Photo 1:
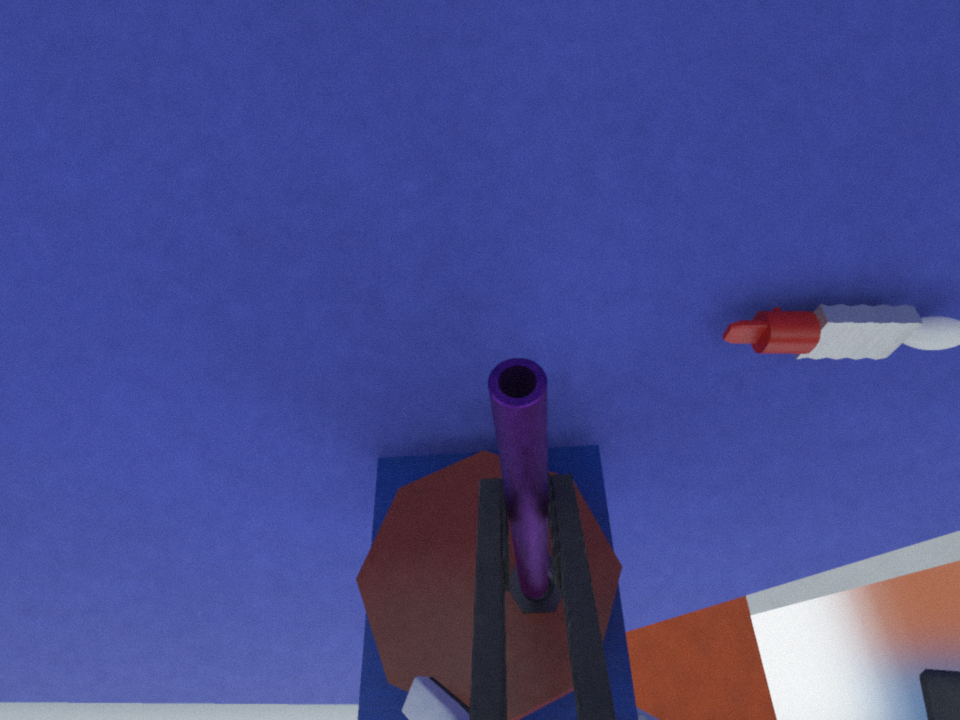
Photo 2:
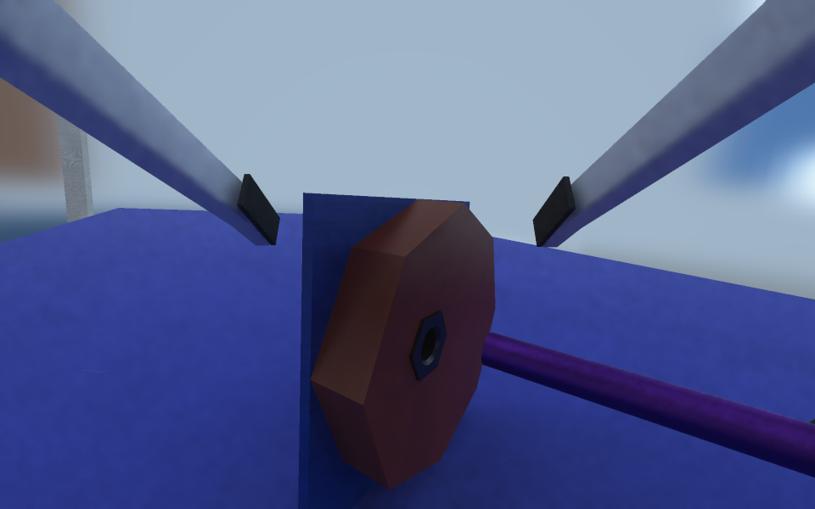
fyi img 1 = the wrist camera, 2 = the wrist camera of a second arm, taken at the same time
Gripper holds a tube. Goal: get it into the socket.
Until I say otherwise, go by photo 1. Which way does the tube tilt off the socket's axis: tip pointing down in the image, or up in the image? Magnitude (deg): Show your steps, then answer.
Tip at (533, 583)
50 mm back along its center line: (530, 540)
If it were straight, that would be at (530, 542)
The difference has a component of 2.1 px up in the image
At about 3.39 px/mm, that's 2.1 / 3.39 = 0.6 mm
Its back end leans asin(0.6 / 50) = 1° that way, so its tip points down in the image
Answer: 1 deg down

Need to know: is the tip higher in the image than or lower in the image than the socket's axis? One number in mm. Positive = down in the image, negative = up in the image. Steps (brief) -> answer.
Tip at (533, 583), socket at (537, 583)
Gap along the axis ≈ 19.2 mm
Pushed straight in, it lands at (534, 595)
Its miss has a component of 11.6 px down in the image
Scale that way ≈ 2.66 px/mm
Offset = 11.6 / 2.66 = 4.4 mm
Answer: 4.4

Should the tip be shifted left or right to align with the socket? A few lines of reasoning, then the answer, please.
Tip at (533, 583), socket at (537, 583)
Gap along the axis ≈ 19.2 mm
Pushed straight in, it lands at (534, 595)
Its miss has a component of 2.8 px left
Scale that way ≈ 2.55 px/mm
Offset = 2.8 / 2.55 = 1.1 mm
Answer: right

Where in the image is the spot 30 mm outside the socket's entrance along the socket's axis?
(535, 563)

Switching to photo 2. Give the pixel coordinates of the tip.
(487, 348)

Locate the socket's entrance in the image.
(431, 345)

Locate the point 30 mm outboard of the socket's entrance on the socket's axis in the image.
(519, 373)

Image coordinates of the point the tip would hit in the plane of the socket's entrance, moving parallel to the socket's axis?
(433, 332)

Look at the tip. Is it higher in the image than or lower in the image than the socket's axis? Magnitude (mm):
4.4 mm higher

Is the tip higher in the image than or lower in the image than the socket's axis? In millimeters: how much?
4.4 mm higher
